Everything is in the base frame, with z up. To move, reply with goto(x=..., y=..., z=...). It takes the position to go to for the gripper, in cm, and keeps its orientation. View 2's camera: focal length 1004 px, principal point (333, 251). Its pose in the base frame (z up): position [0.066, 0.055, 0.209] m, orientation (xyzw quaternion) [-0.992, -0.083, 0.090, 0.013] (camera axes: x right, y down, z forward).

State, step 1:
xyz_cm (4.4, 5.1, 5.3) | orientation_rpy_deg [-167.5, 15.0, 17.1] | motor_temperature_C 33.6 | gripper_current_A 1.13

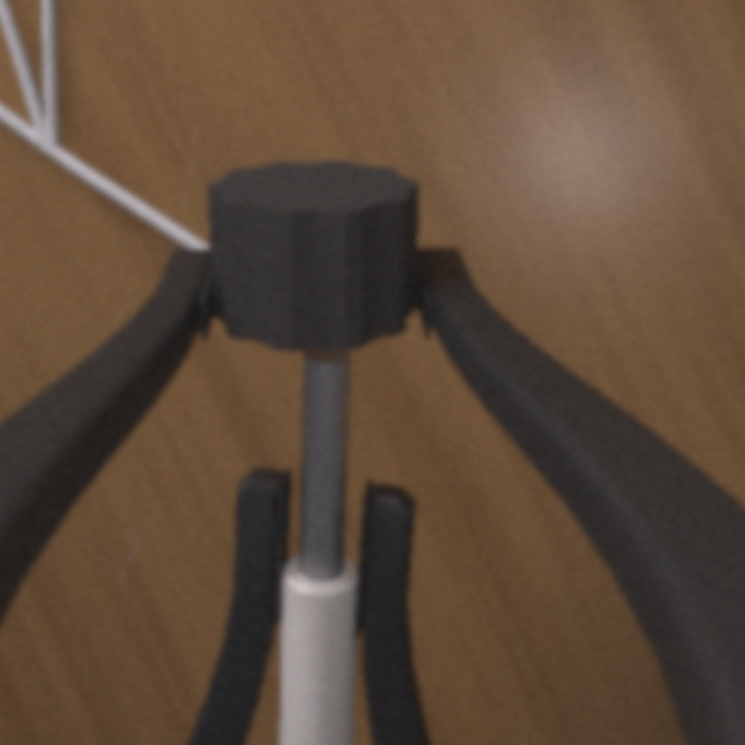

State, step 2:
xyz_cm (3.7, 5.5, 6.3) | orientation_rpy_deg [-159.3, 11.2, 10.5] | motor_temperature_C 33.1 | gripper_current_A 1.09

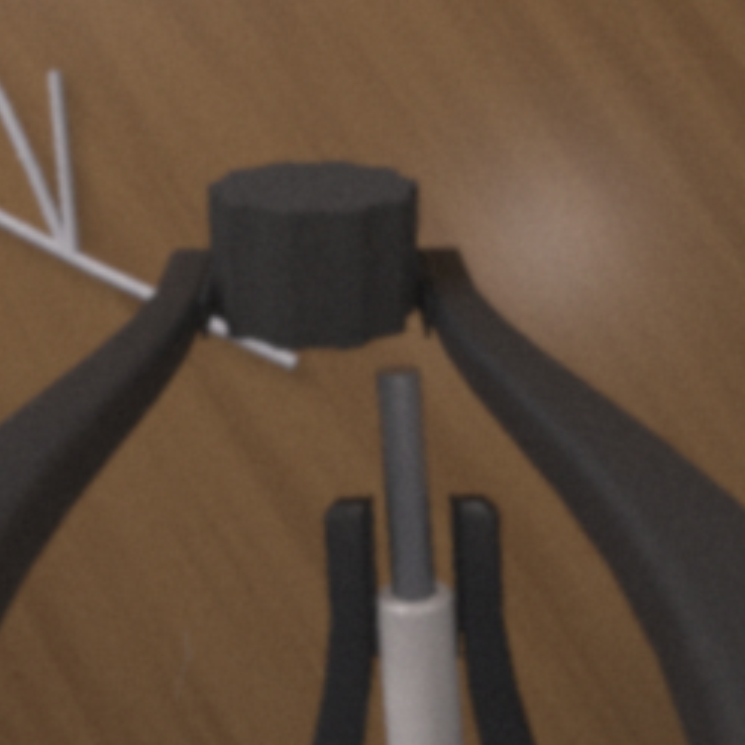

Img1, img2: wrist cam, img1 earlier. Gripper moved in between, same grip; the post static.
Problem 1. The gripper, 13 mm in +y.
goto(x=3.7, y=6.8, z=6.3)
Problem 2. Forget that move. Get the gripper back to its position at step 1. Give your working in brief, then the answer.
Now at (3.7, 5.5, 6.3)
Move by (0.7, -0.4, -1.0)
x: 3.7 + 0.7 = 4.4
y: 5.5 - 0.4 = 5.1
z: 6.3 - 1.0 = 5.3
So: goto(x=4.4, y=5.1, z=5.3)
